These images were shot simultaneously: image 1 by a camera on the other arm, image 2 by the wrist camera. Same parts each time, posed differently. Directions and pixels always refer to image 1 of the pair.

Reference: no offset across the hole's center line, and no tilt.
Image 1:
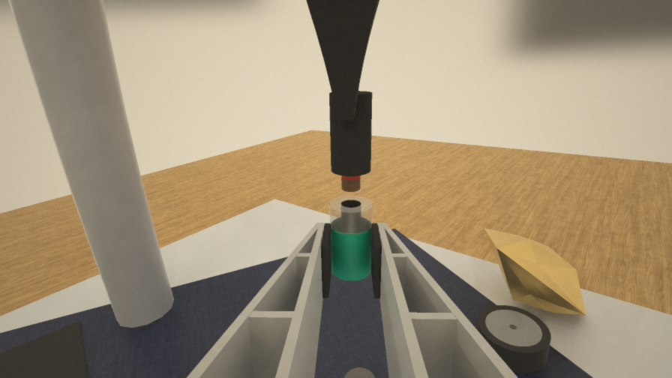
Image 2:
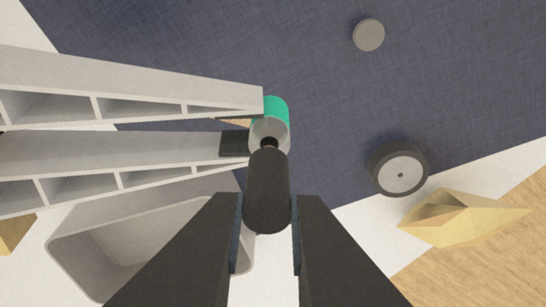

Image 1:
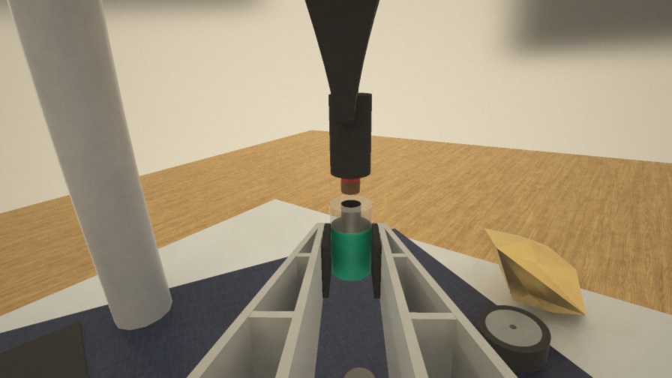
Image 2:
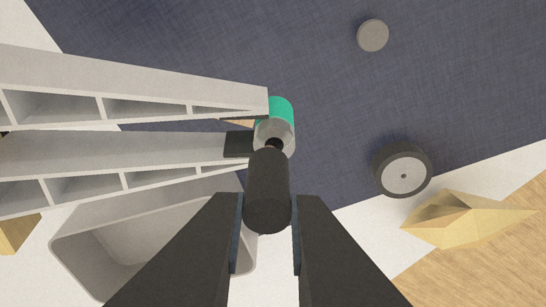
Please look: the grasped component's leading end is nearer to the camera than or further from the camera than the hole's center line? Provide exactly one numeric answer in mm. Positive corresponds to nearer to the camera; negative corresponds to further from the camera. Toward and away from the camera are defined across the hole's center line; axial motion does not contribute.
2
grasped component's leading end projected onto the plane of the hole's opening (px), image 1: [350, 205]

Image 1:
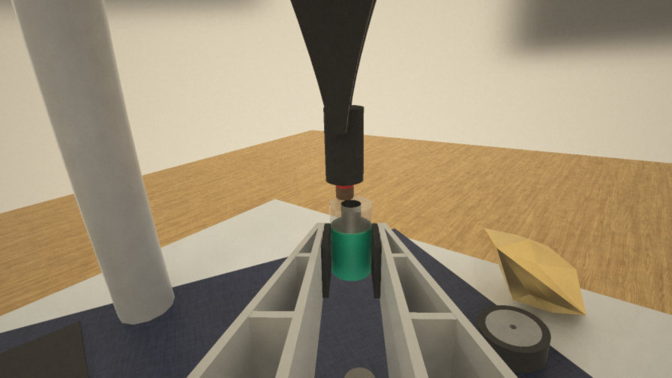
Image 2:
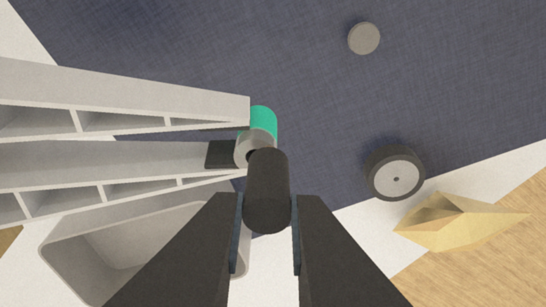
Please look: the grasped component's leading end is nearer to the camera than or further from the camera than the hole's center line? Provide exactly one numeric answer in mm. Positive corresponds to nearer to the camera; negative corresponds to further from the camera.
-4
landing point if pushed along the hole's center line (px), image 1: [344, 198]

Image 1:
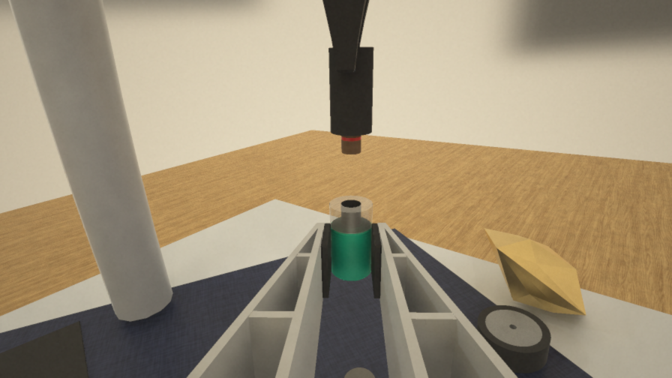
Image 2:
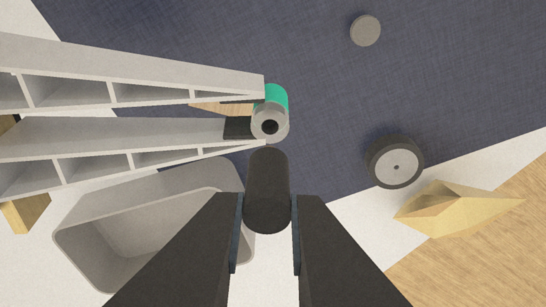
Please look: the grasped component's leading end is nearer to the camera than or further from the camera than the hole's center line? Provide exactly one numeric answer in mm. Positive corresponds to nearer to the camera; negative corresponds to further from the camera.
0
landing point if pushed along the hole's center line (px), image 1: [351, 203]
